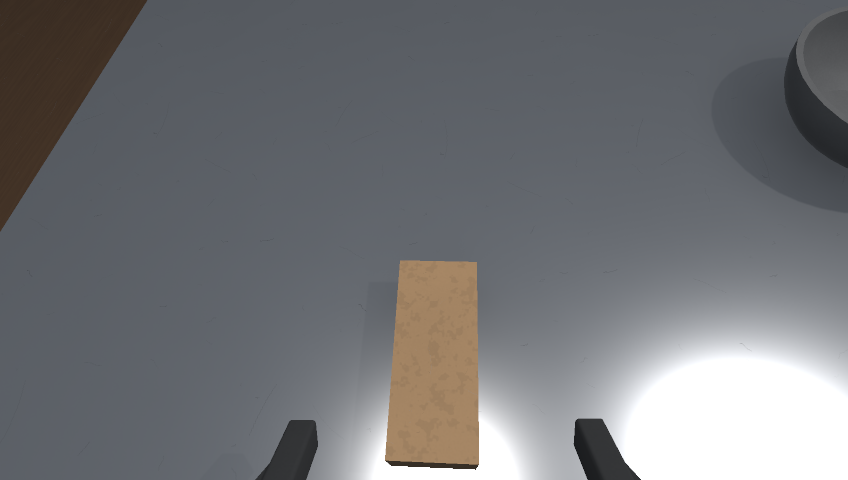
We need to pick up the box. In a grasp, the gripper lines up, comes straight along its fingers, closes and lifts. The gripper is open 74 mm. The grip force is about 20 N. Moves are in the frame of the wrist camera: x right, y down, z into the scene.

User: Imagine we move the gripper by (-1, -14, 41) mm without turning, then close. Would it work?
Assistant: Yes.

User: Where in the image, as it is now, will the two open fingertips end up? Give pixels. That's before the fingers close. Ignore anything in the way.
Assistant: (339, 351) and (537, 349)

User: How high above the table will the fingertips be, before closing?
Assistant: 15 mm

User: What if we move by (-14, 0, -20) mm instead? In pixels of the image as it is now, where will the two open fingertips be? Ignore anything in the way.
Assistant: (244, 465) and (542, 464)

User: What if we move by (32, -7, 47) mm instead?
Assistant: (426, 366) and (619, 365)
